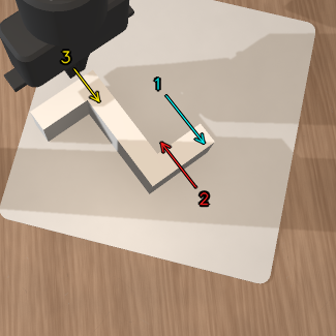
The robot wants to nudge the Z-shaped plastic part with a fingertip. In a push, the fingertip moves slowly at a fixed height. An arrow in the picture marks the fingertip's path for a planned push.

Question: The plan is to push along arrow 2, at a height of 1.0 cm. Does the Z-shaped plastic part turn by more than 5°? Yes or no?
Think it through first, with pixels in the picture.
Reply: The push goes from (195, 187) to (161, 143).
In the picture, it goes mostly up.
The center of mass is at (121, 132).
The push's line passes right of the center of mass.
Pushing up, right of the center of mass, turns it counterclockwise.
Answer: Yes
